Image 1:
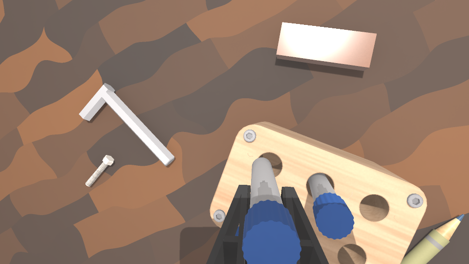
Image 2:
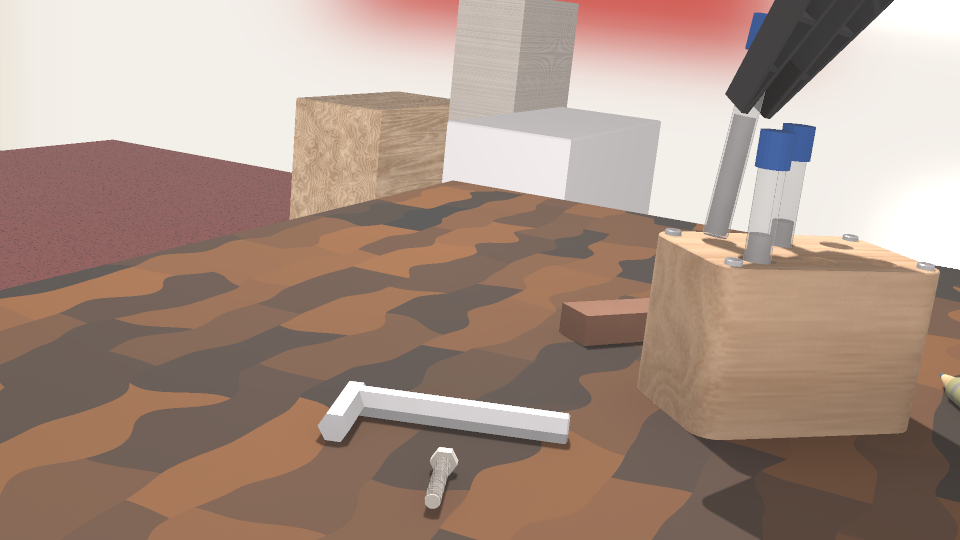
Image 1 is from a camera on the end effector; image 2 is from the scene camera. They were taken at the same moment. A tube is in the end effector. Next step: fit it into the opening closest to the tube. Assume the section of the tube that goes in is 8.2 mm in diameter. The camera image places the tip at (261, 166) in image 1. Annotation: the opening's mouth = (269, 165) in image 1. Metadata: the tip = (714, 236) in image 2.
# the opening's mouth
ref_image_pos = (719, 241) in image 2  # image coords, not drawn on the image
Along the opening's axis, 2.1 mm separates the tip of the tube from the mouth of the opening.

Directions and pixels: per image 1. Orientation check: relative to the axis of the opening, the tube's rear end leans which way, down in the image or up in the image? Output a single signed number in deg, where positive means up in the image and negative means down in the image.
-1
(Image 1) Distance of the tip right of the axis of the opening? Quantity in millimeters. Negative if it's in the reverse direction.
-2.9
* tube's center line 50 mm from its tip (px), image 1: (266, 208)
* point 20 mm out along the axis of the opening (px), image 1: (264, 175)
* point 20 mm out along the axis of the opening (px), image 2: (729, 180)
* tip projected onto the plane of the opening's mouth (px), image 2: (713, 242)
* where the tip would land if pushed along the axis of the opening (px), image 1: (262, 165)
